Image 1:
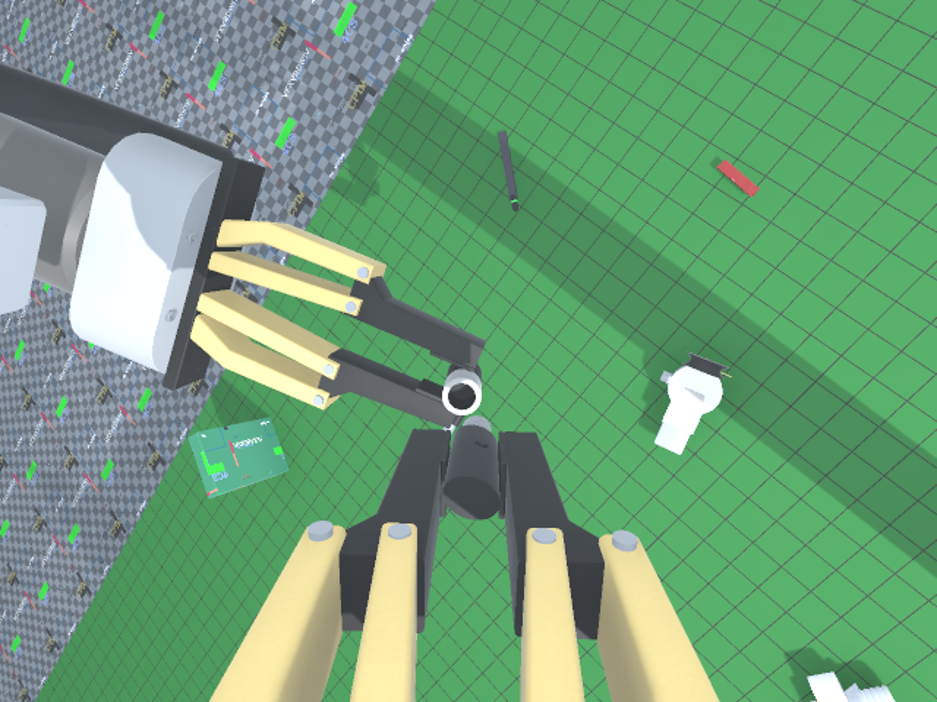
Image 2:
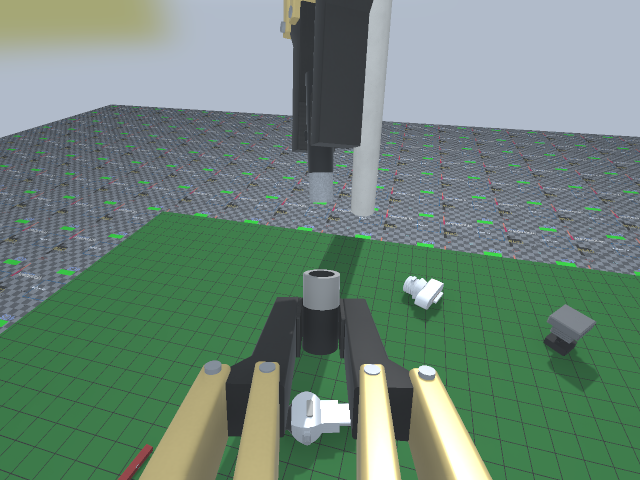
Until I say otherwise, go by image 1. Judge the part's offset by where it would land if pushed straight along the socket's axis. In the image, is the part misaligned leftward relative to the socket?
No
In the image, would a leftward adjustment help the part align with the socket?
Yes
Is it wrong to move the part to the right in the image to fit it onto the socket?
Yes
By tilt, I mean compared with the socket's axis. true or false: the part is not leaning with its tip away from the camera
false
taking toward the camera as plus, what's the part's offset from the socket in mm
-1.2 mm
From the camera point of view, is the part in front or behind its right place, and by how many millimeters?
Behind, 1.2 mm
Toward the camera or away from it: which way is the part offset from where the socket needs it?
Away
